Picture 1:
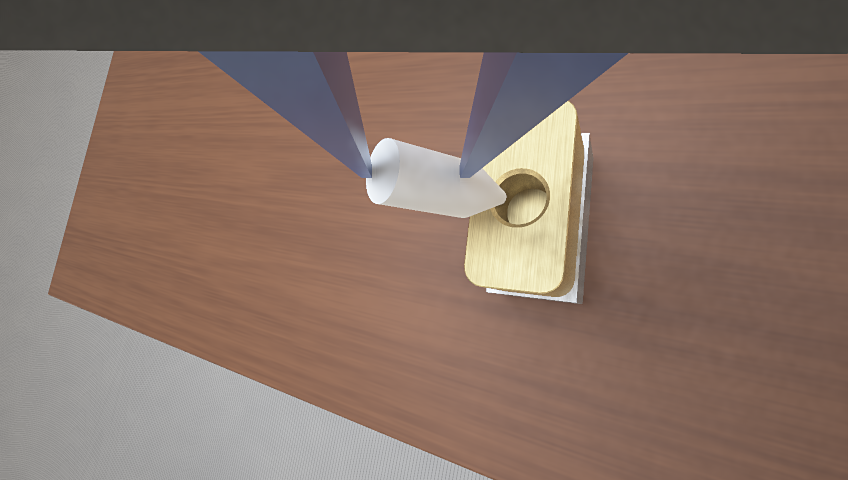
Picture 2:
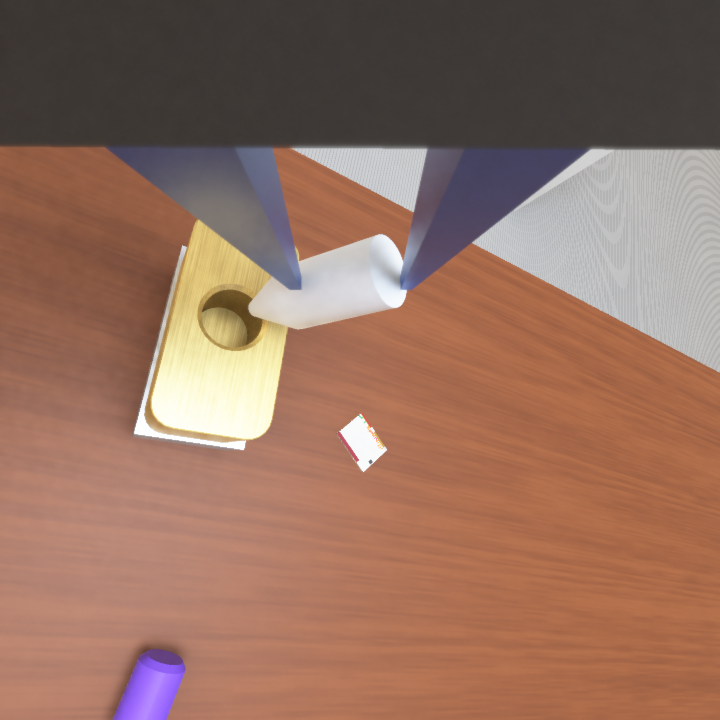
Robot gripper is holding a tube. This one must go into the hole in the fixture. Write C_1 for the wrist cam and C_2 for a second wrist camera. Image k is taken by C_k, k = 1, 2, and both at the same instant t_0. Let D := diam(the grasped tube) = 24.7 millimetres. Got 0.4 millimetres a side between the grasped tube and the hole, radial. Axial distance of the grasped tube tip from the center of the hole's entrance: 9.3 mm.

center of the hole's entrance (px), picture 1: [518, 197]
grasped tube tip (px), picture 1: [501, 197]
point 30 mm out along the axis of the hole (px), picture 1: [502, 179]
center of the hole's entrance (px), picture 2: [234, 316]
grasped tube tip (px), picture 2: [254, 309]
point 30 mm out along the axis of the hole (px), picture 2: [252, 295]
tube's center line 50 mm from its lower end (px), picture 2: [353, 281]
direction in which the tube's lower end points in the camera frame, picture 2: [-0.83, 0.13, 0.55]
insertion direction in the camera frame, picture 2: [-0.47, 0.19, 0.87]
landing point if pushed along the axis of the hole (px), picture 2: [248, 315]
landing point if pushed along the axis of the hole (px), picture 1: [506, 202]
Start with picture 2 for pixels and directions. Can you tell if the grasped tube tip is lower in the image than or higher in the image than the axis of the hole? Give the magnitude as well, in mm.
higher, 1.7 mm
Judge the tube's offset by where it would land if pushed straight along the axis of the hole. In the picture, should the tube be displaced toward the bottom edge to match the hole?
Yes
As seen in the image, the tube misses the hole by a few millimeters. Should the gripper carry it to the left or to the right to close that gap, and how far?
To the left, 6.0 mm
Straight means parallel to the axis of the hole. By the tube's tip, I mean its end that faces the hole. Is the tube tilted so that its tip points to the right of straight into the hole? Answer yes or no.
no
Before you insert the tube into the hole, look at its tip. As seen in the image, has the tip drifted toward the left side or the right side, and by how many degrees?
The left side, 28 degrees
